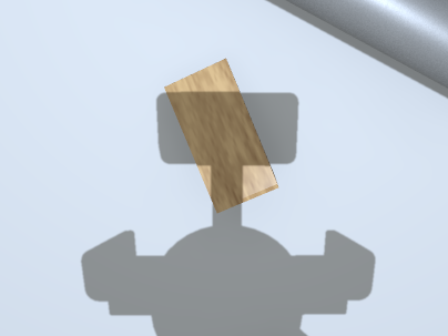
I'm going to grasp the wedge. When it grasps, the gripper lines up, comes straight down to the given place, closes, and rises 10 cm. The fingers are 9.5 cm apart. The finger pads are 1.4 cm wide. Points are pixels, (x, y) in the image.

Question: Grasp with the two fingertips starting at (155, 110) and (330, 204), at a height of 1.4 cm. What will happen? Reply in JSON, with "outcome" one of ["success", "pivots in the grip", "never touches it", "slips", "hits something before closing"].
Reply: {"outcome": "slips"}
